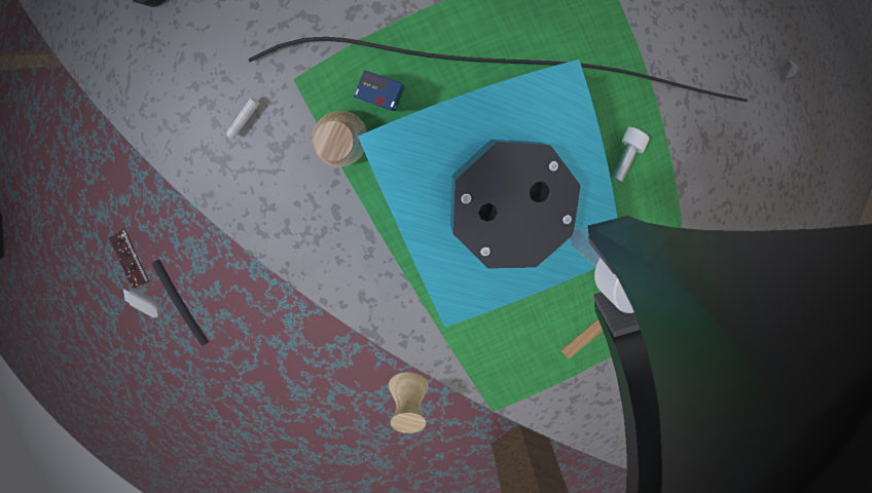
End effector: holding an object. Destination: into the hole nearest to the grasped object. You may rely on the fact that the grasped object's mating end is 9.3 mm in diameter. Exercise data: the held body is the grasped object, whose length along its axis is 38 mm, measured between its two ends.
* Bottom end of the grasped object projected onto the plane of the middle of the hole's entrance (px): (539, 203)
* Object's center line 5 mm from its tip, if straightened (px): (588, 244)
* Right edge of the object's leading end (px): (592, 238)
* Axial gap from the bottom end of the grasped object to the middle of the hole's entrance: 47 mm
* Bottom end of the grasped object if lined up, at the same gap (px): (584, 224)
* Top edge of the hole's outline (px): (541, 182)
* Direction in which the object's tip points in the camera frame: [-0.05, -0.32, 0.95]
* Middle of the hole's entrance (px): (540, 192)

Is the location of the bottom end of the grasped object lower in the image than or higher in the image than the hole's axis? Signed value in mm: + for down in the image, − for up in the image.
6

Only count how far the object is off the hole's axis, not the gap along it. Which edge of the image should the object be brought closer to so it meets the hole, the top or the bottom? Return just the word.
top
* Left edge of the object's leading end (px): (570, 239)
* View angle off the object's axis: 34°
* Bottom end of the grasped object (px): (581, 238)
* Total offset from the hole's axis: 6 mm
